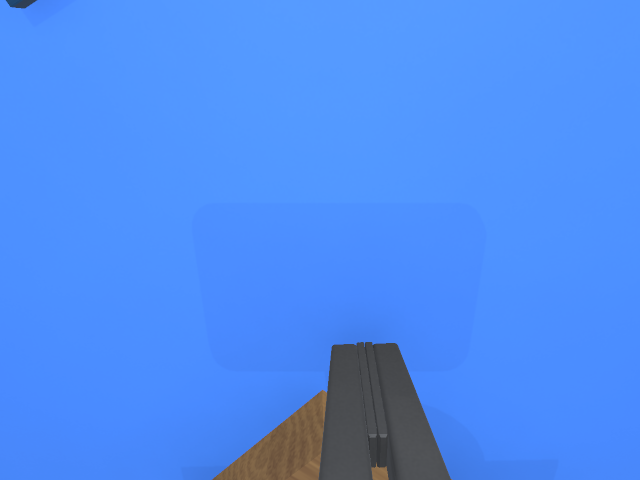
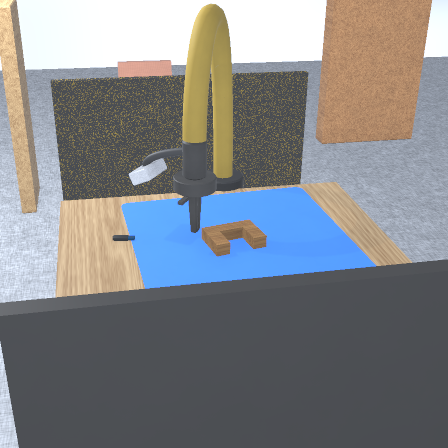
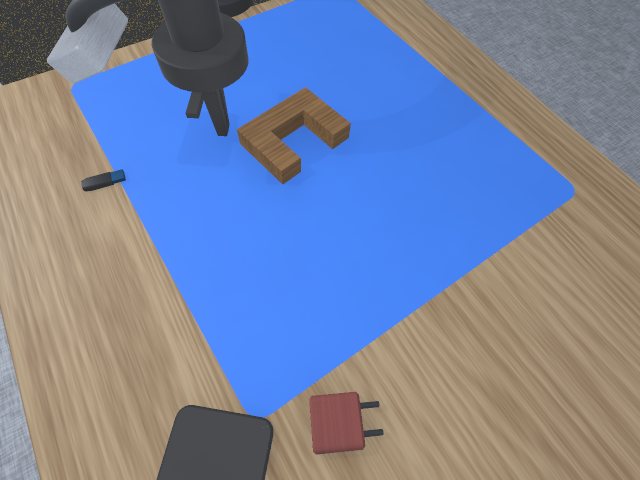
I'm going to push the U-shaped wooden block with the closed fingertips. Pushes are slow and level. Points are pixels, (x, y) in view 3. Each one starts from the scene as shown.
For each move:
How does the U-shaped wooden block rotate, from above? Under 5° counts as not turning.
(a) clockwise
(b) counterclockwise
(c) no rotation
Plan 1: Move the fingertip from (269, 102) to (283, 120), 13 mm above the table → c
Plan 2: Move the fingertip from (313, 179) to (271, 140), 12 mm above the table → a
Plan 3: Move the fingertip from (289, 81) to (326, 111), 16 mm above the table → a
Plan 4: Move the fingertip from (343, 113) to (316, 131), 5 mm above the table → a
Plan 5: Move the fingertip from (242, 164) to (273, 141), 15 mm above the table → c
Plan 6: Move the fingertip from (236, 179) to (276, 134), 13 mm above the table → a
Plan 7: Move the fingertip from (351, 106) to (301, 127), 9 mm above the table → c
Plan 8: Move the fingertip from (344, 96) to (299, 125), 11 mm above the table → c
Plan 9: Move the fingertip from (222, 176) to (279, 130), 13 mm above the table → a
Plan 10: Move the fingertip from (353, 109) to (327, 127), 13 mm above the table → a
